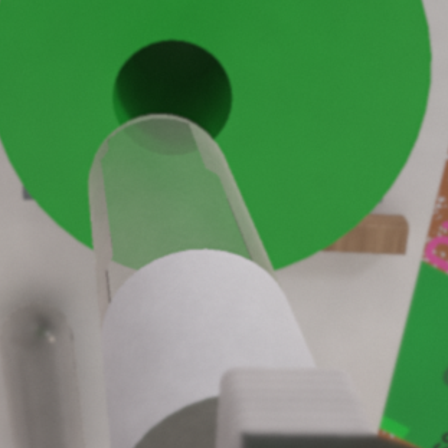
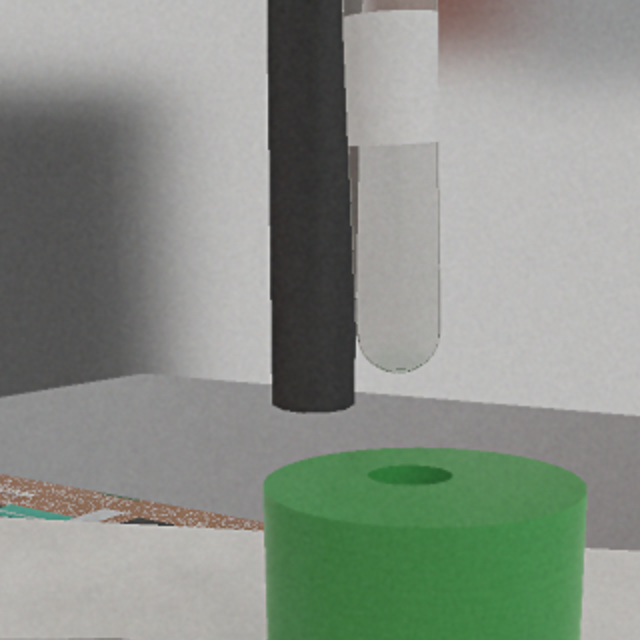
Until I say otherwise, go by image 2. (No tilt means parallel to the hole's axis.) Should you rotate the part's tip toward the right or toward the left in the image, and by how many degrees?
Toward the left, 2°

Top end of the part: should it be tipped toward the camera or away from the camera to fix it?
away

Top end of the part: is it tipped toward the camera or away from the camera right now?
toward

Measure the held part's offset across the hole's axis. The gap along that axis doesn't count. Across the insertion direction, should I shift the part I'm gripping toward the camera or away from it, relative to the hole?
I should shift it toward the camera.

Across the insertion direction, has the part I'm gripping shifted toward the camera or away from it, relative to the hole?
It has shifted away from the camera.

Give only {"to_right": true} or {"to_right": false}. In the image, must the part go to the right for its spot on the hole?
{"to_right": true}

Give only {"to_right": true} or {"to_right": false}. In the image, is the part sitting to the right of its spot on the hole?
{"to_right": false}

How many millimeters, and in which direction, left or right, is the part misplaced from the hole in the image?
3.0 mm, left
